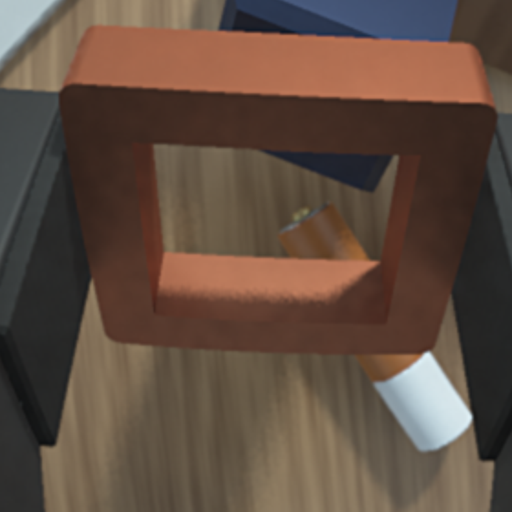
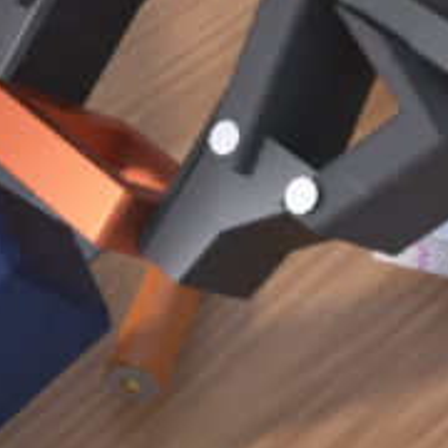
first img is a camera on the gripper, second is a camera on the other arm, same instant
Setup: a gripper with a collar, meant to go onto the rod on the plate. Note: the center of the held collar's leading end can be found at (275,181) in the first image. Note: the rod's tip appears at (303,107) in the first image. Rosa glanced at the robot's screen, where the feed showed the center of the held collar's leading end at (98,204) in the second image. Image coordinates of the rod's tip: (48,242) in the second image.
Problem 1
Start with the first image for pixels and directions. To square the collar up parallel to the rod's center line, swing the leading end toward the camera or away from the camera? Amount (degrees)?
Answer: toward, 10°
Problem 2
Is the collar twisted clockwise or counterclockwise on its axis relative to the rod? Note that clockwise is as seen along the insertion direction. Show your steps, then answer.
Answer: Across its leading end, its midline runs from (99,170) to (450,186)
Matched to the rod, that would run from (99,142) to (440,212)
So it's rolled about 12° counterclockwise
So: counterclockwise
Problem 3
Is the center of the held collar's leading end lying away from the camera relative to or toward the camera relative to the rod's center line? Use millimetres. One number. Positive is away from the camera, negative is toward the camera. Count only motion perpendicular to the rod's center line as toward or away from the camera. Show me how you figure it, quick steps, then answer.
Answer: The first image: leading end at (275,181), rod at (303,107)
The second image: leading end at (98,204), rod at (48,242)
Let g be the gap along the axis, d the offset away from the first image's camera, and s the offset to the right in the first image
s ≈ 0.1 mm
In the first image it looks 7.9 mm out along the axis: 0.73 g + 0.68 d = 7.9
In the second image it looks 0.9 mm across the axis (down is positive): 0.74 d - 0.67 s = 0.9
Solving: g = 9.6 mm, d = 1.3 mm
So: 1.3
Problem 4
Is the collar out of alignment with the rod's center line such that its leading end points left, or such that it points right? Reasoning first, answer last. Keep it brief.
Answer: Leading end at (275,181)
10 mm back along its center line: (272,257)
If it were straight, that would be at (243,260)
The difference has a component of 25.7 px right
At about 11.04 px/mm, that's 25.7 / 11.04 = 2.3 mm
Its rear end leans asin(2.3 / 10) = 13° that way, so its leading end points left
So: left
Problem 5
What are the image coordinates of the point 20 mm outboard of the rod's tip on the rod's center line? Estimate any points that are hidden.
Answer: (243,256)
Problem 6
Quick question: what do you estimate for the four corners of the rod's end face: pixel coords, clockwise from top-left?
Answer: (237,8), (418,80), (361,190), (206,129)
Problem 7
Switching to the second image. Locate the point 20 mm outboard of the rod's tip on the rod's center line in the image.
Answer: (142,154)
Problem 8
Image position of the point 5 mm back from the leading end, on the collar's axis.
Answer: (115,175)
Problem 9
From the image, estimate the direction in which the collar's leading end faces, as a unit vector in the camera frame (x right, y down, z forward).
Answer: [-0.51, 0.83, 0.23]
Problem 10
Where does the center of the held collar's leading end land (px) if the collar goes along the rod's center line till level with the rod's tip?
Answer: (53,245)
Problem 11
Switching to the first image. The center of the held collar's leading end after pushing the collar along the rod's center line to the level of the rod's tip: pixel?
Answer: (301,115)
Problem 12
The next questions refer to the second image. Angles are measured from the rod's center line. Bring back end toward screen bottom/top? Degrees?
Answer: Toward screen bottom, 16°
